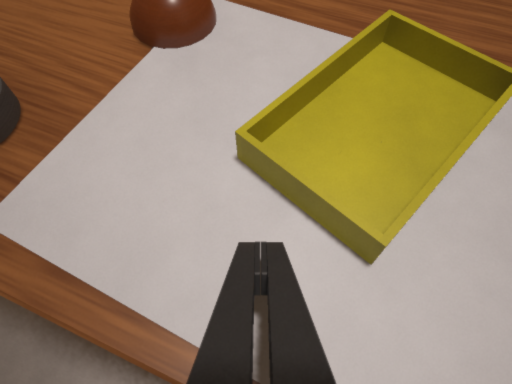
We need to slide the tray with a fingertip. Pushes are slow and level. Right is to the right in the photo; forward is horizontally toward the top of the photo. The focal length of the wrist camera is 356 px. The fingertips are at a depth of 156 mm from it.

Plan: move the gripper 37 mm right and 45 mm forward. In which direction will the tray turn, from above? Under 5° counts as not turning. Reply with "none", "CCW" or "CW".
none
